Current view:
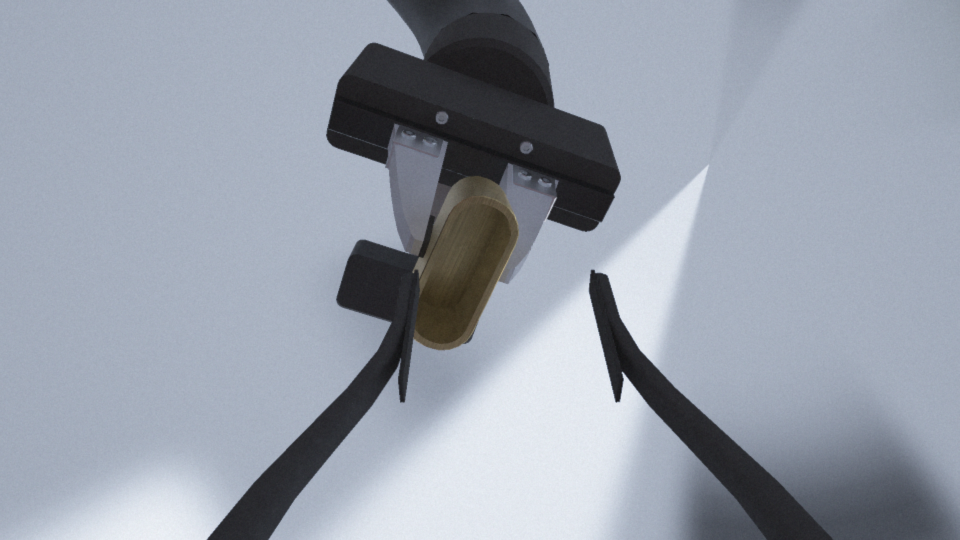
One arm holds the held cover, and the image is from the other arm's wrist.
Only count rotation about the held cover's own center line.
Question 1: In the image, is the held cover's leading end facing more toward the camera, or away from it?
Toward

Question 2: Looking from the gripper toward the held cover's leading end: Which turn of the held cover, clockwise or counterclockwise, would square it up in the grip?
Clockwise

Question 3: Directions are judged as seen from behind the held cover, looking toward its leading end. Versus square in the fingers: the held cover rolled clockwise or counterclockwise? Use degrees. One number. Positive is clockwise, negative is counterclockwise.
-6
